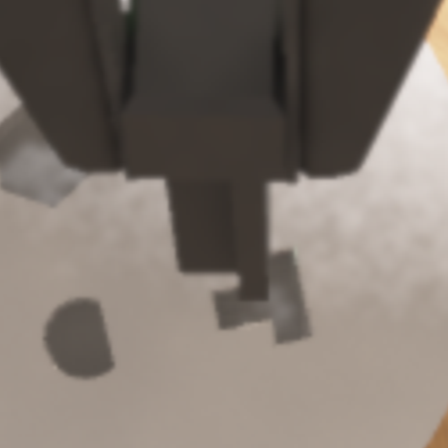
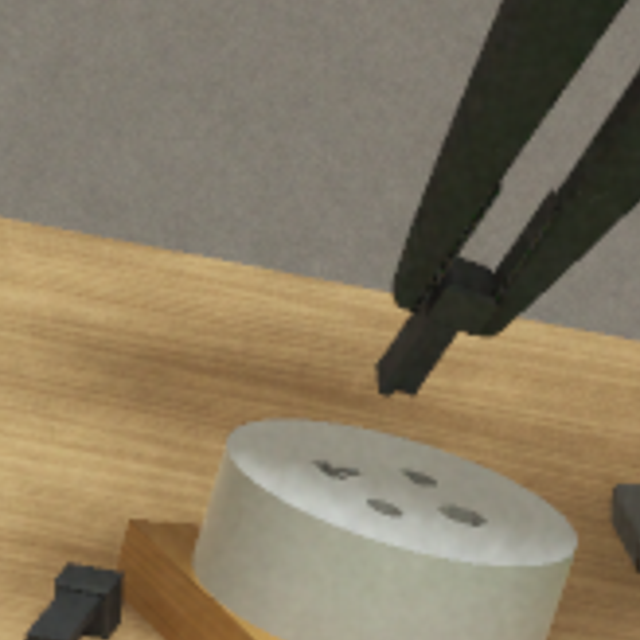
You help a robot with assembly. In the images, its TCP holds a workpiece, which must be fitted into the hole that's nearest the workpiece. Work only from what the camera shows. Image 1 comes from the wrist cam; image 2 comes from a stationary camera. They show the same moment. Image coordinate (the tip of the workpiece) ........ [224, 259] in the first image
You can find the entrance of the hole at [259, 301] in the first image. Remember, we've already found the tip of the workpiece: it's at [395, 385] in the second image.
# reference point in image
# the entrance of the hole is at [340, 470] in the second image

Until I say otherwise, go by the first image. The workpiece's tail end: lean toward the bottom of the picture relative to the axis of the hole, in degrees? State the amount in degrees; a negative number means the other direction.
-24

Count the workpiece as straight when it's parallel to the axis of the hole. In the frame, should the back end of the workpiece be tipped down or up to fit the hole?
down

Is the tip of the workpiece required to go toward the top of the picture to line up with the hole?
no

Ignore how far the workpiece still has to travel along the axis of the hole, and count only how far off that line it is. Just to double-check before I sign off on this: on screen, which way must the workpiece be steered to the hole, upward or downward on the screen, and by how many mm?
Downward, 2.5 mm

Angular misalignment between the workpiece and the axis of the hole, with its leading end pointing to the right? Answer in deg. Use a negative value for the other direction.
6

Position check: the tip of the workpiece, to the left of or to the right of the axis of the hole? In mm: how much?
left, 5.2 mm

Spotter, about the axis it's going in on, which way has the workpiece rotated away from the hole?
Clockwise

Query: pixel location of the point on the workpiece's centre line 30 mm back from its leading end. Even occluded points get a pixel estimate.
[207, 59]

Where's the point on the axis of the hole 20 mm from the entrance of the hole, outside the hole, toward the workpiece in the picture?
[278, 288]

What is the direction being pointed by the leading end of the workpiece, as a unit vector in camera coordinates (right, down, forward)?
[-0.02, 0.27, 0.96]

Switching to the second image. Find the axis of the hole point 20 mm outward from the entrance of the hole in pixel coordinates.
[366, 381]

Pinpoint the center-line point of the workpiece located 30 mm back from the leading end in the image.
[464, 284]

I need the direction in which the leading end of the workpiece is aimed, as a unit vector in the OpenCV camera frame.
[-0.54, 0.66, 0.52]

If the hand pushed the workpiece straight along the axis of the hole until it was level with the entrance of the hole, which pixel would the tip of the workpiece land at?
[366, 479]

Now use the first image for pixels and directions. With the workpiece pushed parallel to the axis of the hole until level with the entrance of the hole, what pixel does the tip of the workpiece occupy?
[211, 277]

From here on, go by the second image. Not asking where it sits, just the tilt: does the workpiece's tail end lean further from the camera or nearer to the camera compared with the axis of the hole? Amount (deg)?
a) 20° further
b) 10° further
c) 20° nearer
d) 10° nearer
c
